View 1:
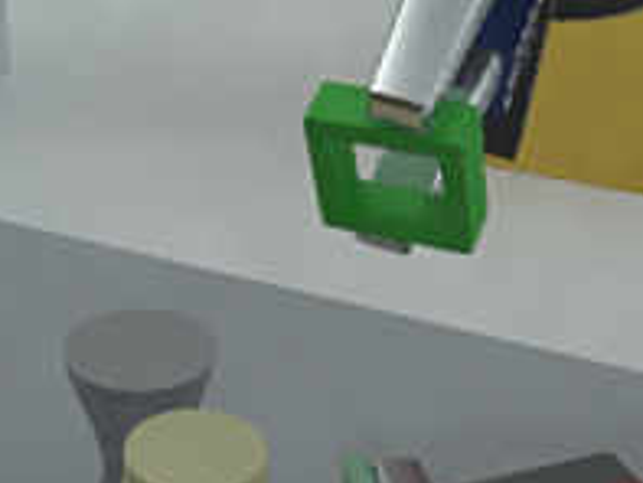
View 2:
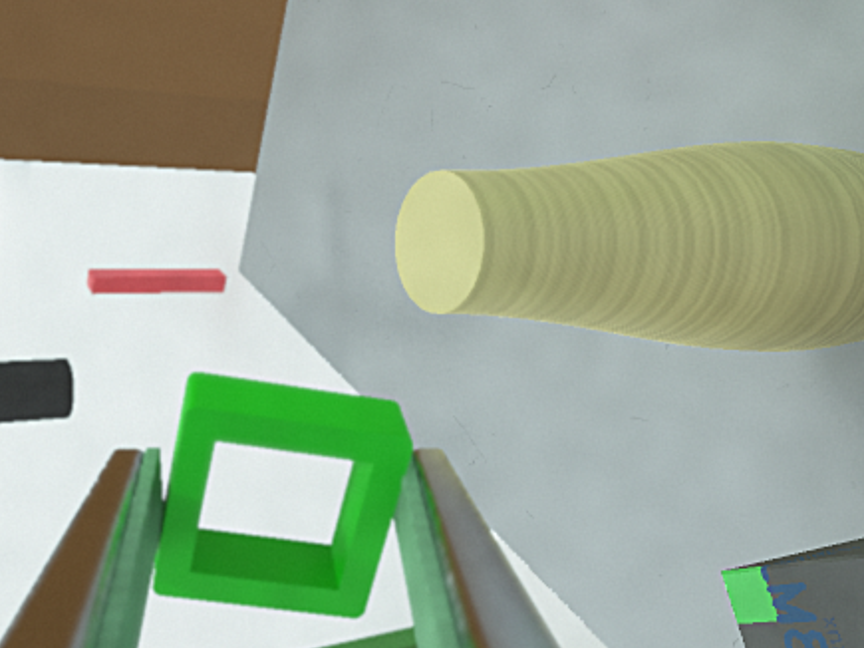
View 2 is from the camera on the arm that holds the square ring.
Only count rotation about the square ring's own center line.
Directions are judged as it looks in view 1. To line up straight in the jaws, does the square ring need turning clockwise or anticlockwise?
Clockwise
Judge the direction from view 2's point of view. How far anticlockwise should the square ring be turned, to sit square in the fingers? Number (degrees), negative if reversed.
+11.3
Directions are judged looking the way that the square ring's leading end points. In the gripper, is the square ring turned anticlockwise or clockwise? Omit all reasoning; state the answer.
Clockwise
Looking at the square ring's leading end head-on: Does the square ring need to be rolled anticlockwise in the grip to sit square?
No
